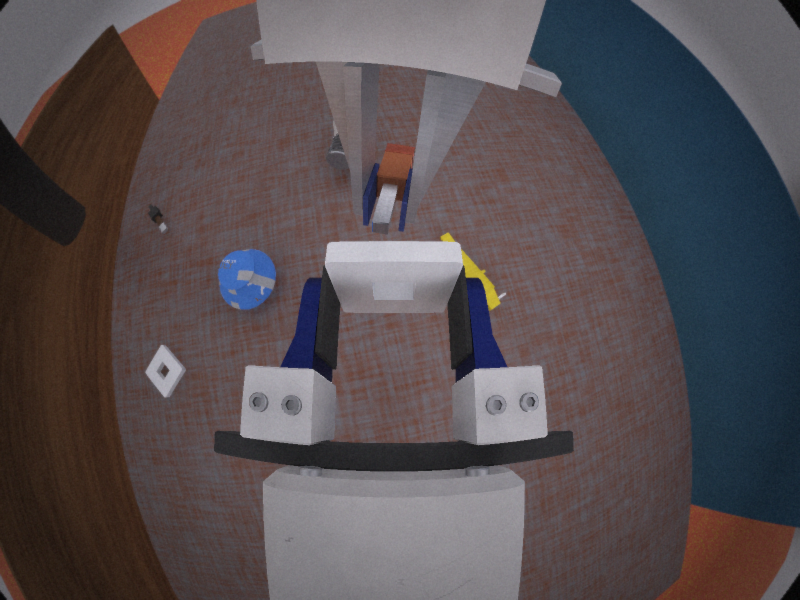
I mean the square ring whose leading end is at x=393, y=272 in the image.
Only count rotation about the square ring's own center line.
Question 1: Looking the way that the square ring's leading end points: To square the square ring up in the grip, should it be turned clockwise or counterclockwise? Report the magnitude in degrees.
0°
